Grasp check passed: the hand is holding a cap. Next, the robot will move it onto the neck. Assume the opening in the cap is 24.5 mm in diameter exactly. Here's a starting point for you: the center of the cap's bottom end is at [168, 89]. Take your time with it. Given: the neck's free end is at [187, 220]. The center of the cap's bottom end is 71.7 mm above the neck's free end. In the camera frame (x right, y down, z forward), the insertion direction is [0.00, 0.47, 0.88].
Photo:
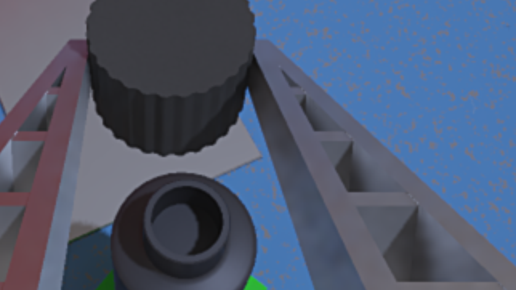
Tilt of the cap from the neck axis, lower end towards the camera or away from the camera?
towards
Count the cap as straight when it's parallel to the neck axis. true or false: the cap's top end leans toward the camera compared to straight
false
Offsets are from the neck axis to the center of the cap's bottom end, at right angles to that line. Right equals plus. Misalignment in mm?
-7.4 mm
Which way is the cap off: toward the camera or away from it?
Away from the camera, 1.6 mm.
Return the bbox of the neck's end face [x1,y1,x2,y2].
[144, 180, 229, 262]
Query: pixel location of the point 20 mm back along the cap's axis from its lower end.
[170, 26]
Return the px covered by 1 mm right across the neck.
3.8
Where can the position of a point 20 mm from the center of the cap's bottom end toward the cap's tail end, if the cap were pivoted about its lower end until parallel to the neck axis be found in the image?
[172, 36]
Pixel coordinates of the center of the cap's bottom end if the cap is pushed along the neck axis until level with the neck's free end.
[160, 211]
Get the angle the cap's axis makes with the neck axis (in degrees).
6 deg
